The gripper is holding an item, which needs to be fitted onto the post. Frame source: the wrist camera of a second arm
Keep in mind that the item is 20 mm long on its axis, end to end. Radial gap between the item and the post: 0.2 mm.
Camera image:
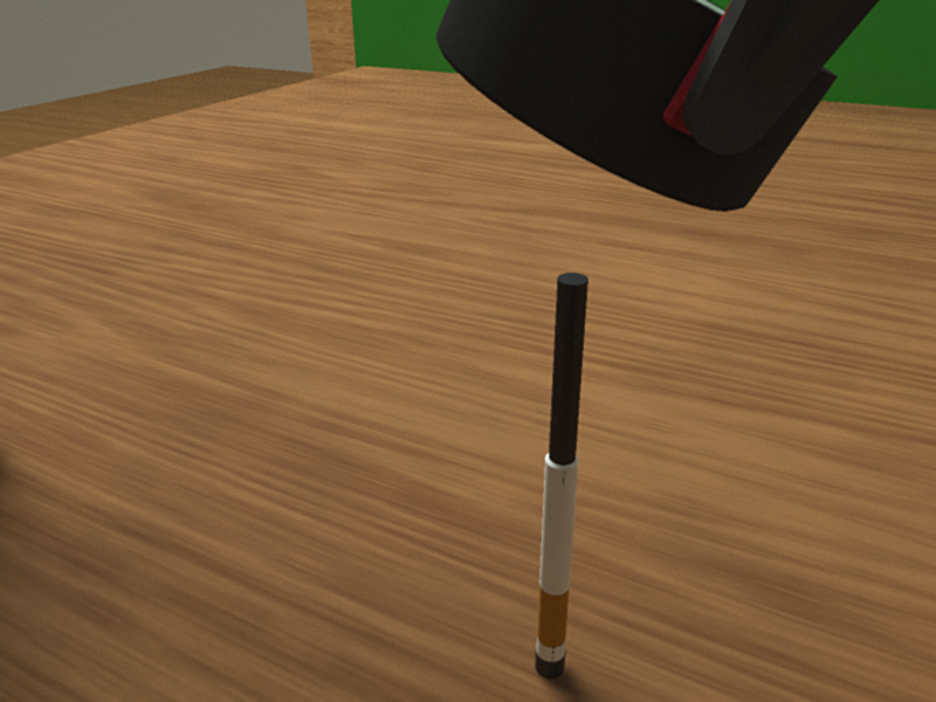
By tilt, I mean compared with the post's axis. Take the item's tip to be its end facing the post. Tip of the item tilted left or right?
Left
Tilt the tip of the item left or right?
Right
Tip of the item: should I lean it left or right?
Right.
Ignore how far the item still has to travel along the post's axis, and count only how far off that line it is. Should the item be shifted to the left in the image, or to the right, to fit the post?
It should be shifted to the left.
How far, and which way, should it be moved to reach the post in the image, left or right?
1 mm left
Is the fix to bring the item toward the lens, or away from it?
Away from the lens, 6 mm.
